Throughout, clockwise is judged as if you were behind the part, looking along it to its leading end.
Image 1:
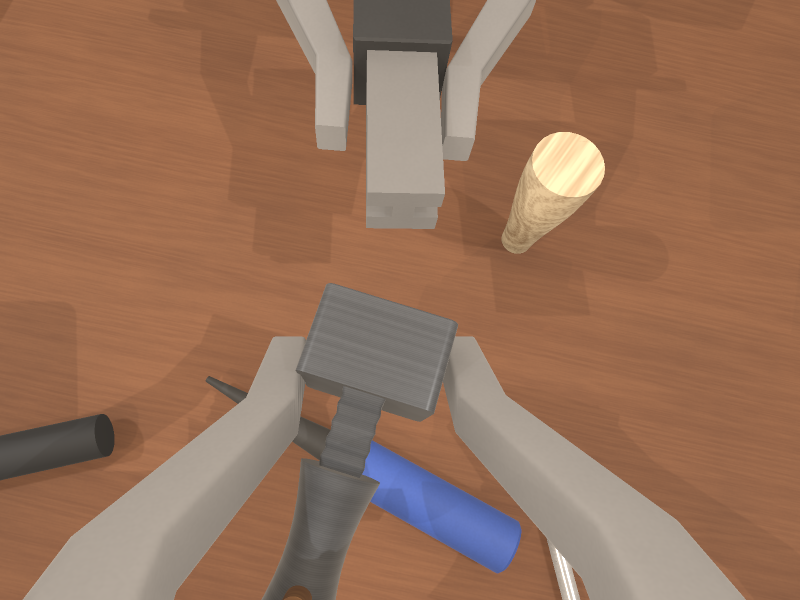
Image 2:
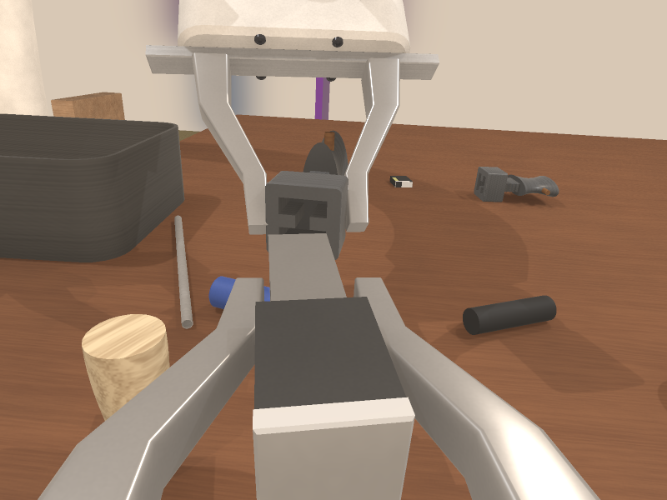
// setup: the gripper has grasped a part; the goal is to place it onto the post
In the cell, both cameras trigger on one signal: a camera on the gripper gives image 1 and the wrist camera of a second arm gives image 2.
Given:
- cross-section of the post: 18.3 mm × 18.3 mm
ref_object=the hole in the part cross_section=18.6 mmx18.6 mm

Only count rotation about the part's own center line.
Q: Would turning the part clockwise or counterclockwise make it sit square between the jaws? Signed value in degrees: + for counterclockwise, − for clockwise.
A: 0
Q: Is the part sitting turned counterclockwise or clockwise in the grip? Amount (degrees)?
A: 0 degrees
